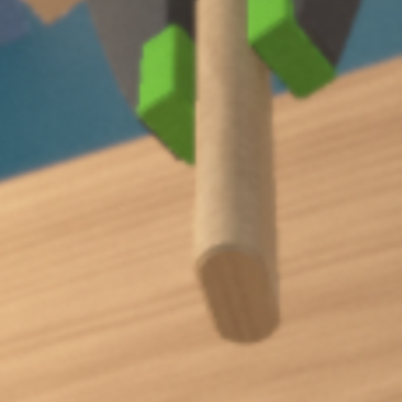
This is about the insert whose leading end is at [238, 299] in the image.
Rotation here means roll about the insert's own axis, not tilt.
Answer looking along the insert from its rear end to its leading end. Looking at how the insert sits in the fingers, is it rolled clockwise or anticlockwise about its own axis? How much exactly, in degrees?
anticlockwise, 23.0 degrees
